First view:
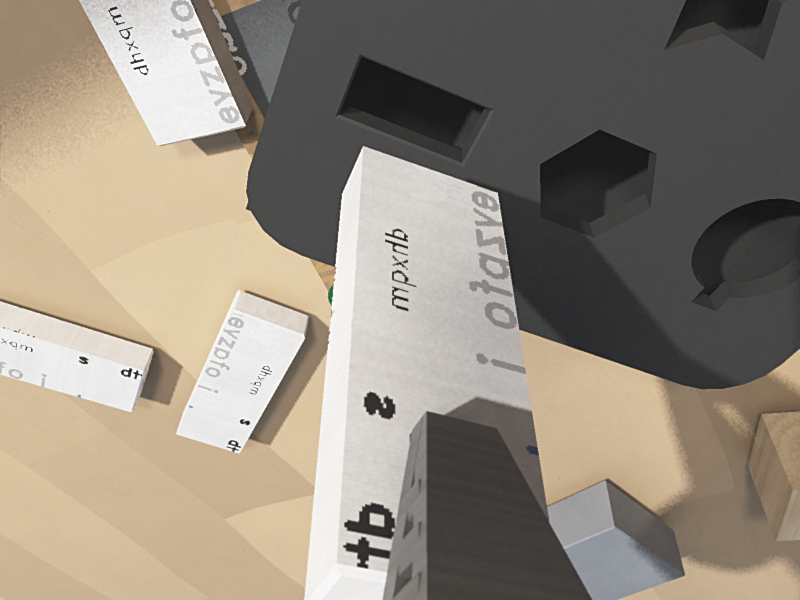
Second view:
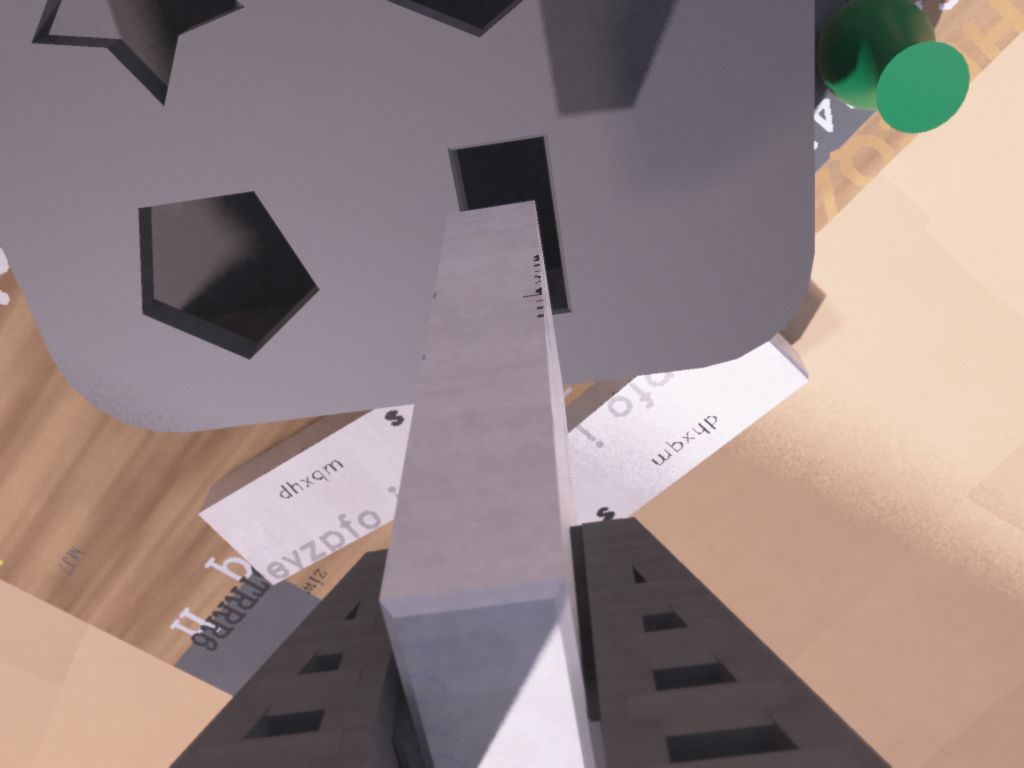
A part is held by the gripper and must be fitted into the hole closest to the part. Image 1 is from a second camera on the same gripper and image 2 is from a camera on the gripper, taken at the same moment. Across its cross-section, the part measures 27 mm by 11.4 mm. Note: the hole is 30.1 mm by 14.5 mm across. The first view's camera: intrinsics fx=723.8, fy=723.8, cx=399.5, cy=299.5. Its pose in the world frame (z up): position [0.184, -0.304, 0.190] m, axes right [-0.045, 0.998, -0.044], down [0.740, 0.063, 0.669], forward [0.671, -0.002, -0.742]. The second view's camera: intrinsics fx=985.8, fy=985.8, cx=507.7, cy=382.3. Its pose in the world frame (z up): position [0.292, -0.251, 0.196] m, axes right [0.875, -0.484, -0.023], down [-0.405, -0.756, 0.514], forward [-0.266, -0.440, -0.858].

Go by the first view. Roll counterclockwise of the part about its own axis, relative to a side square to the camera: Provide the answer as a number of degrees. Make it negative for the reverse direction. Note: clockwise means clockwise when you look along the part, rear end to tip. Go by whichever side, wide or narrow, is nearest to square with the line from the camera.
-25

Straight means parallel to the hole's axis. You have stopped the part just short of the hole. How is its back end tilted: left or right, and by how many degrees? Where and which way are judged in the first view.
Right, 3°

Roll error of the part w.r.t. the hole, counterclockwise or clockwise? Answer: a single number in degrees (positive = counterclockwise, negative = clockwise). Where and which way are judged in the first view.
0

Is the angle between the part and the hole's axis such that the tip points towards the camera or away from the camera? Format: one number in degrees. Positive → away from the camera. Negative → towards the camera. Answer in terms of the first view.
-3

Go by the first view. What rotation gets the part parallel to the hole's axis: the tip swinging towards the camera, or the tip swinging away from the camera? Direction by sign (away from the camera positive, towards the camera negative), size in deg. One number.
3

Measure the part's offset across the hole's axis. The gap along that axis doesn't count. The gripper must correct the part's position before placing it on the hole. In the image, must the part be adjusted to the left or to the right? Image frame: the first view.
To the left

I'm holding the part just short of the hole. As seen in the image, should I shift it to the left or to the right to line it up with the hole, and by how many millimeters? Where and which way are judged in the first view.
To the left, 1.9 mm

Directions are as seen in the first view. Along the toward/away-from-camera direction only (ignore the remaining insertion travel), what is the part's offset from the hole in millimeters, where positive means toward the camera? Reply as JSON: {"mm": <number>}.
{"mm": -0.9}

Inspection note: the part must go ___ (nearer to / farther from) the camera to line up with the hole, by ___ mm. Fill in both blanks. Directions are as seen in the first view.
Nearer to, 0.9 mm
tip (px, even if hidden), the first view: (419, 190)
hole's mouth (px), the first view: (414, 113)
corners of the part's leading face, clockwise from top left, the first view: (366, 148), (491, 192), (468, 229), (348, 189)
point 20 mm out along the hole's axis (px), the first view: (411, 162)
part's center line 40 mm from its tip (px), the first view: (424, 350)
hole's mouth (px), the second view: (512, 233)
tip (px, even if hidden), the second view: (507, 299)
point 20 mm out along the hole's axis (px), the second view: (510, 286)
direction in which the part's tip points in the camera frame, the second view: [0.00, -0.46, 0.89]
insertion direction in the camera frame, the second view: [0.02, -0.51, 0.86]
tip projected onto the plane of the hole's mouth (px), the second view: (511, 221)
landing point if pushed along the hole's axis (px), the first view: (422, 117)

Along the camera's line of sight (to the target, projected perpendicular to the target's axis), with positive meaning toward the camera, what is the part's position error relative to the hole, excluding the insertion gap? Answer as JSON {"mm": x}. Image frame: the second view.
{"mm": 2.1}
